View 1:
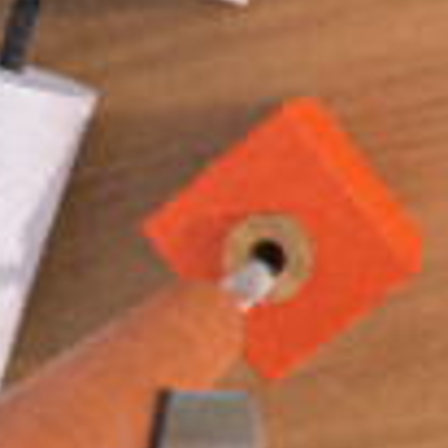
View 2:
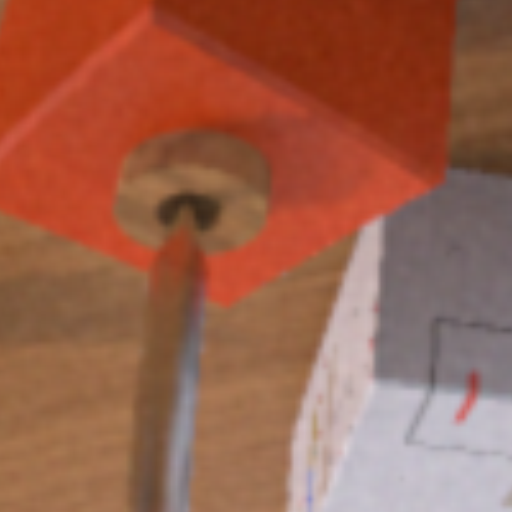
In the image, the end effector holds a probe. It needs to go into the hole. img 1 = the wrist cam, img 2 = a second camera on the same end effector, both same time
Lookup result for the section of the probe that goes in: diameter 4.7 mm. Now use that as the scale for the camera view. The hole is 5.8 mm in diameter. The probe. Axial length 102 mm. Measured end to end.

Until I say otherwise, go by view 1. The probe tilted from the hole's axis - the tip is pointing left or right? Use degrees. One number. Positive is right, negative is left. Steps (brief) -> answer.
Tip at (265, 270)
50 mm back along its center line: (171, 349)
If it were straight, that would be at (180, 358)
The difference has a component of 8.6 px left
At about 9.7 px/mm, that's 8.6 / 9.7 = 0.9 mm
Its back end leans asin(0.9 / 50) = 1° that way, so its tip points right
Answer: 1
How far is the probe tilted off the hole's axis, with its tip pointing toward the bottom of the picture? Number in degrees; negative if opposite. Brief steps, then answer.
Tip at (265, 270)
50 mm back along its center line: (171, 349)
If it were straight, that would be at (180, 358)
The difference has a component of 9.0 px toward the top of the picture
At about 9.94 px/mm, that's 9.0 / 9.94 = 0.9 mm
Its back end leans asin(0.9 / 50) = 1° that way, so its tip points toward the bottom of the picture
Answer: 1
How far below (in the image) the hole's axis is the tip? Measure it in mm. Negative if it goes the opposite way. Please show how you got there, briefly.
Tip at (265, 270), hole at (266, 259)
Gap along the axis ≈ 0.2 mm
Pushed straight in, it lands at (265, 269)
Its miss has a component of 10.9 px toward the bottom of the picture
Scale that way ≈ 6.98 px/mm
Offset = 10.9 / 6.98 = 1.6 mm
Answer: 1.6
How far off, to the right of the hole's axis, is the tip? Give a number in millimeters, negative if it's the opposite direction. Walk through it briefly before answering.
Tip at (265, 270), hole at (266, 259)
Gap along the axis ≈ 0.2 mm
Pushed straight in, it lands at (265, 269)
Its miss has a component of 1.2 px left
Scale that way ≈ 6.88 px/mm
Offset = 1.2 / 6.88 = 0.2 mm
Answer: -0.2
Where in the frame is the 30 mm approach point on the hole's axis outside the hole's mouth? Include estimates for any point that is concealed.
(222, 301)
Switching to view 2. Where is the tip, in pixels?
(187, 203)
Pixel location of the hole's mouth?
(190, 213)
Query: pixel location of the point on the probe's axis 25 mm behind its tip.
(159, 468)
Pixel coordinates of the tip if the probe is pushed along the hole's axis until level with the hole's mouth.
(187, 202)
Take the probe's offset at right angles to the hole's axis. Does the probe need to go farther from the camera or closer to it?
Farther from the camera, by 1.5 mm.
